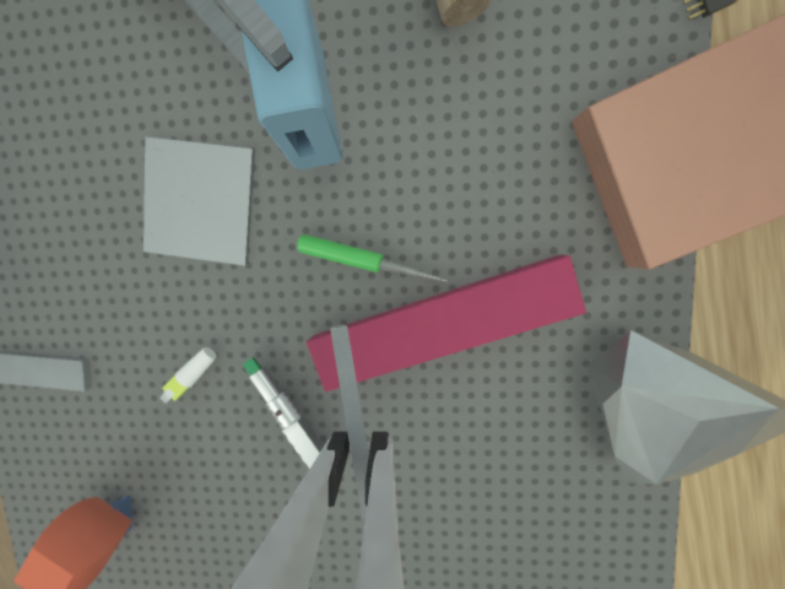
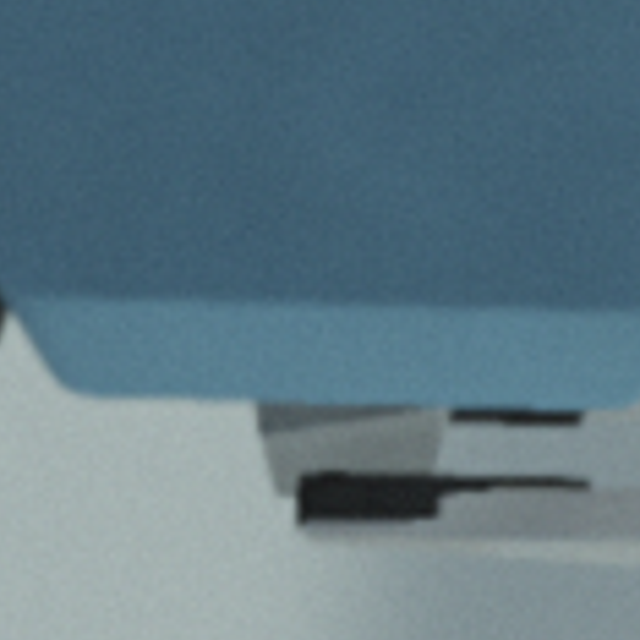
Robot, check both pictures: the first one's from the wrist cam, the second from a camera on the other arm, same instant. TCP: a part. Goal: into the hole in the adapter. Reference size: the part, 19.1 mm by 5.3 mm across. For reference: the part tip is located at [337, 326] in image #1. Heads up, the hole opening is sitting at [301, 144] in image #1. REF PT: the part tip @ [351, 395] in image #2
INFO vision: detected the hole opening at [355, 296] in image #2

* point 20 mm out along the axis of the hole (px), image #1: [312, 201]
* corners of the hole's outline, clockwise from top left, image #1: [284, 133], [303, 129], [316, 154], [300, 157]
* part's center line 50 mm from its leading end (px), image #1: [362, 473]
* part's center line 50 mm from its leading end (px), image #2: [351, 456]
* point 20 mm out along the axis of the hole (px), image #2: [347, 337]
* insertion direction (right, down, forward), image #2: [0.02, -0.22, -0.97]
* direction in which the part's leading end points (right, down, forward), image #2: [-0.02, -0.24, -0.97]
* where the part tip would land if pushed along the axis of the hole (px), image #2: [379, 283]
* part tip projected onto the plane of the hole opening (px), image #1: [303, 141]
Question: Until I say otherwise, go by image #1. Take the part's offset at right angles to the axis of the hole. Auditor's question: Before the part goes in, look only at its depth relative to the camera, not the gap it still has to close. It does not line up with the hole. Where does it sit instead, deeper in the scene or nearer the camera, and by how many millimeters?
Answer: Nearer the camera, 1.9 mm
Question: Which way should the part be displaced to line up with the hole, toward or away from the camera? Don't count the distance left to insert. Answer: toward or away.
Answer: away
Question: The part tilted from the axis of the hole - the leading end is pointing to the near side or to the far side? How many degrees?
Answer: far side, 2°
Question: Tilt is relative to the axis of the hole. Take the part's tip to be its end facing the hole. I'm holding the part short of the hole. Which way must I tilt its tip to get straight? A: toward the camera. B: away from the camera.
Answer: A
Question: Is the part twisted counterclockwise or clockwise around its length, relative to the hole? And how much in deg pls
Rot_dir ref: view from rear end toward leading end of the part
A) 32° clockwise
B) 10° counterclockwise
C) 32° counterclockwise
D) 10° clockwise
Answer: D
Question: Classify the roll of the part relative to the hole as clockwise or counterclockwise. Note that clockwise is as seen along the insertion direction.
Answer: clockwise
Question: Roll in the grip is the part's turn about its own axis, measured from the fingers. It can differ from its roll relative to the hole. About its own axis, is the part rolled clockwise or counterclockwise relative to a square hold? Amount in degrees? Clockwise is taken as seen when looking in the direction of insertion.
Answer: clockwise, 10°
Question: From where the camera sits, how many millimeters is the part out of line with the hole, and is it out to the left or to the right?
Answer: 0.7 mm, to the right
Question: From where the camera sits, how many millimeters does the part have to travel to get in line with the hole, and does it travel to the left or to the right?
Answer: 0.7 mm, to the left
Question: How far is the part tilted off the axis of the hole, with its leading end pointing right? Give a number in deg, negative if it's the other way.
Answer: +1
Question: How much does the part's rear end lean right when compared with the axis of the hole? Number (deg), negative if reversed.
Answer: -1
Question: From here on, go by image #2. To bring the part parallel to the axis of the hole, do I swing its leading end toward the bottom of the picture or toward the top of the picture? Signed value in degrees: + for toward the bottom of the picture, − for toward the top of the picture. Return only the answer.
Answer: +1
